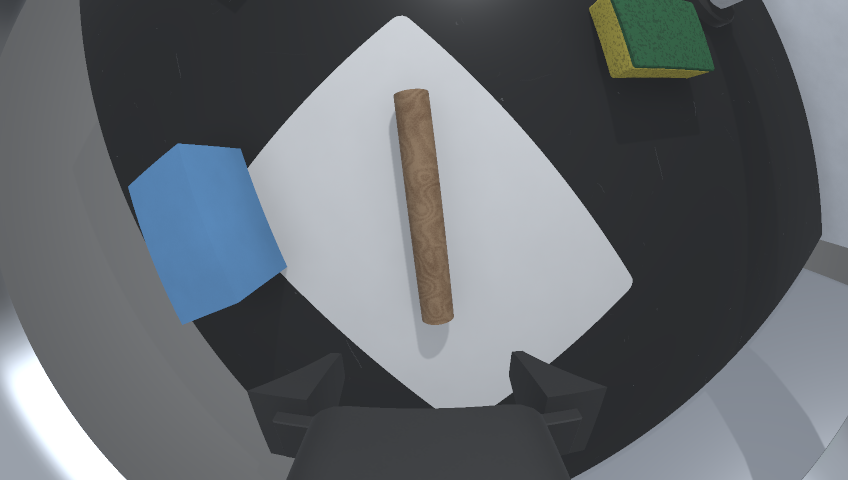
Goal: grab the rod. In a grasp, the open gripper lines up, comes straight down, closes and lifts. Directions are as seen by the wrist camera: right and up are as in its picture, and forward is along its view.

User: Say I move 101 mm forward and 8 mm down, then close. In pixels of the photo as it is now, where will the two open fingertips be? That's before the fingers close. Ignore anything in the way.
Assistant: [375, 326] and [476, 324]

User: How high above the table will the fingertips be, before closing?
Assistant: 12 mm

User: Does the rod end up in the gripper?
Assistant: No.

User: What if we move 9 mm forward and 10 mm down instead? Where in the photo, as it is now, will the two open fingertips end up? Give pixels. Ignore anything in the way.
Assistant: [348, 376] and [504, 374]

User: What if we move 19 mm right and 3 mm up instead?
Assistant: [381, 360] and [546, 354]

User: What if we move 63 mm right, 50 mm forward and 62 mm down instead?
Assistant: [460, 419] and [568, 407]

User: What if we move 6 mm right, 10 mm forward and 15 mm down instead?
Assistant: [361, 384] and [514, 381]
